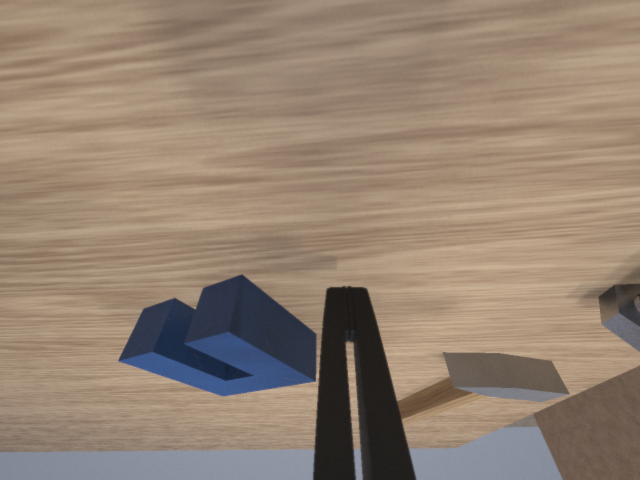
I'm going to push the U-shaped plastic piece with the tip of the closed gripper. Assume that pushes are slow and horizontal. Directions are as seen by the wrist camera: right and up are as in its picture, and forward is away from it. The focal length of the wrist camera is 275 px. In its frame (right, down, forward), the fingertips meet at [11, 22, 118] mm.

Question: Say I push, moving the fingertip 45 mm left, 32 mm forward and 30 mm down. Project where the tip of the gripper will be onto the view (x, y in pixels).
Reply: [257, 335]

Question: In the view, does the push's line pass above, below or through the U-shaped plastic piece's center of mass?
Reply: Through it

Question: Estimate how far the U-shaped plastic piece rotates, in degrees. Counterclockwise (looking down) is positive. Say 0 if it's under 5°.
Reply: 0

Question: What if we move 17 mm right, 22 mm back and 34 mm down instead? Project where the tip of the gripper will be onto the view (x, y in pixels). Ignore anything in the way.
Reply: [399, 401]

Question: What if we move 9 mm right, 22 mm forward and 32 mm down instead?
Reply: [360, 346]

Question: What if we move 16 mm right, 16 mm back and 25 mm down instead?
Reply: [393, 368]
